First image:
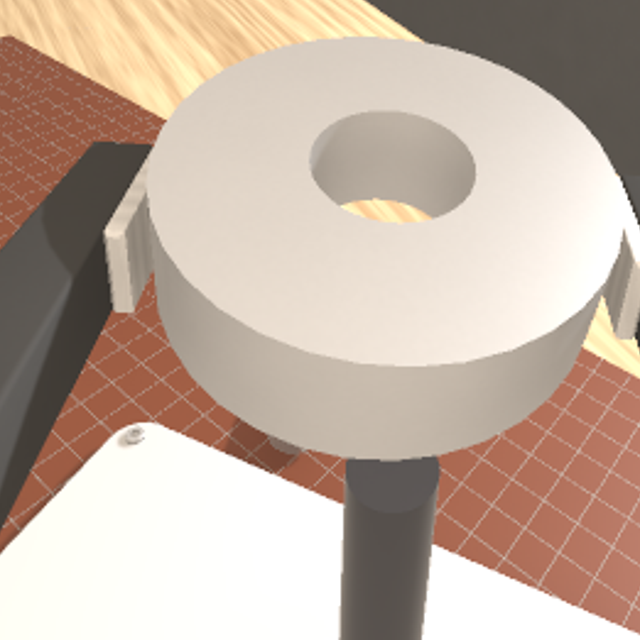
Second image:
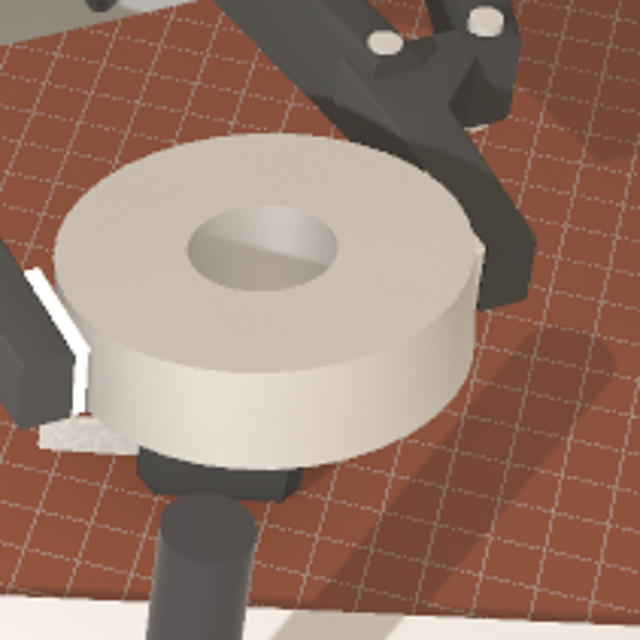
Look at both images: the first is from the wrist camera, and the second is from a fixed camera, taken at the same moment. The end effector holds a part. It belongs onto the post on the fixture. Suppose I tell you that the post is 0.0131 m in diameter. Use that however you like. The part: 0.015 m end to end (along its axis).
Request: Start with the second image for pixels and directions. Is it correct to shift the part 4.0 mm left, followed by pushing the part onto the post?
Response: Not yet. Tilt the part's rear end 8° right and 6° to the near side, pivoting on its leading end. Then make that move, and slide it straight on.
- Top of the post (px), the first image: (392, 468)
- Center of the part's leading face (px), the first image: (380, 253)
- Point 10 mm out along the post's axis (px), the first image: (396, 416)
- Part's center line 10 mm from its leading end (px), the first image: (389, 193)
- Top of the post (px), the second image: (208, 527)
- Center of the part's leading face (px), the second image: (265, 343)
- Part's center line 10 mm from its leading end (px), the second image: (263, 279)
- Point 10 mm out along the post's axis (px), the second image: (215, 475)
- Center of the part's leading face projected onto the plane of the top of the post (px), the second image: (238, 533)
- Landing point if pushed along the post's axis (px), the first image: (369, 453)

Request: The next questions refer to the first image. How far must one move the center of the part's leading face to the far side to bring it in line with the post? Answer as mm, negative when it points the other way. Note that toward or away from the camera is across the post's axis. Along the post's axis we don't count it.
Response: -2.3

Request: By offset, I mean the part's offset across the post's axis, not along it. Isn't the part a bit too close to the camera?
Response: No

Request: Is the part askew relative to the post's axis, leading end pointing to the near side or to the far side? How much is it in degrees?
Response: 9° to the far side

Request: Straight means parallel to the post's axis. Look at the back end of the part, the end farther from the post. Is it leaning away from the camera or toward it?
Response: Toward it
